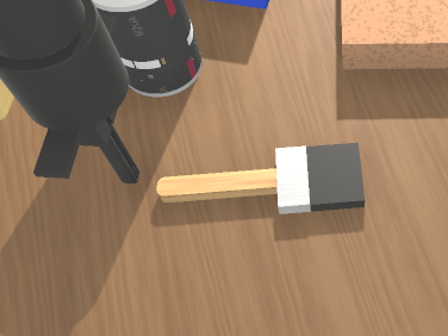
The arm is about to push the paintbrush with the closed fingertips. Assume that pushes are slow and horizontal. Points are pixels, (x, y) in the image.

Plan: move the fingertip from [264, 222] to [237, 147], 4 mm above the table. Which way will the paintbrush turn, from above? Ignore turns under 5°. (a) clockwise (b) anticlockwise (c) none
a
